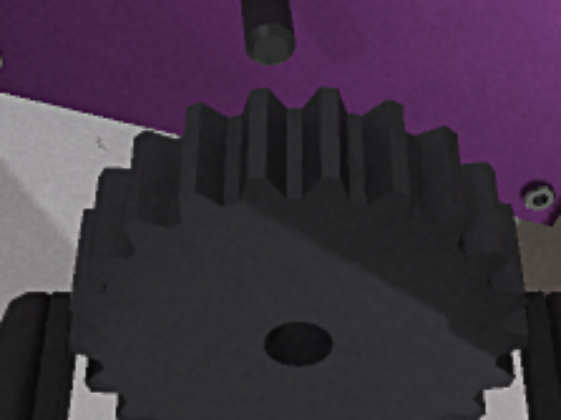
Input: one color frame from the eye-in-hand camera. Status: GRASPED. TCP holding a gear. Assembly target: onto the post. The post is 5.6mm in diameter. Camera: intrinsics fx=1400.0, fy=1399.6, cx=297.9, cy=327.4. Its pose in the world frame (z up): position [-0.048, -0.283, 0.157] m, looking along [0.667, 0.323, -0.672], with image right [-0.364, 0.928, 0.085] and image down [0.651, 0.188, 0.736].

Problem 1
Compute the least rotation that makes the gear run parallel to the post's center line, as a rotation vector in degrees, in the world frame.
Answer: [-4, -3, 0]
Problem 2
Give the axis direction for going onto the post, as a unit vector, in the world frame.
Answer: [0.00, 0.00, -1.00]
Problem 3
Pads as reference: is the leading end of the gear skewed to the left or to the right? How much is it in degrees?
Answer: 0 degrees
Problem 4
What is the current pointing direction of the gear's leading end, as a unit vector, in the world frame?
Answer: [-0.06, 0.07, -1.00]
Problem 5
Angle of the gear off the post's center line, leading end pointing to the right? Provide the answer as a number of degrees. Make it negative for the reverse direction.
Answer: 5
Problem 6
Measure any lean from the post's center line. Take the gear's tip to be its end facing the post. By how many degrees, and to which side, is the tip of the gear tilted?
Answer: 5° to the right
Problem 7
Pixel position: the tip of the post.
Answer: (271, 49)
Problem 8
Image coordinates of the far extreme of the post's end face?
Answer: (272, 63)
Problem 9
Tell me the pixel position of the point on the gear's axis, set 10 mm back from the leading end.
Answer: (298, 336)
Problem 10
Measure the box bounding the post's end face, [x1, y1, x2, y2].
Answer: [253, 35, 288, 63]
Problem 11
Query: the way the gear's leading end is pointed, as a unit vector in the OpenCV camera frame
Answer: [0.00, -0.76, 0.65]
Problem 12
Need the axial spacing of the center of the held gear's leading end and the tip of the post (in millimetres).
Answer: 32.0 mm
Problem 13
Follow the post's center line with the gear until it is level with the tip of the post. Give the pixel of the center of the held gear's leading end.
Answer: (273, 50)
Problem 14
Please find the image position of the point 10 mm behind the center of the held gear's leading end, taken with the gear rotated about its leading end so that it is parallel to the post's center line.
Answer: (307, 334)
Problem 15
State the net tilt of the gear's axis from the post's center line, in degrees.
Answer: 5 degrees
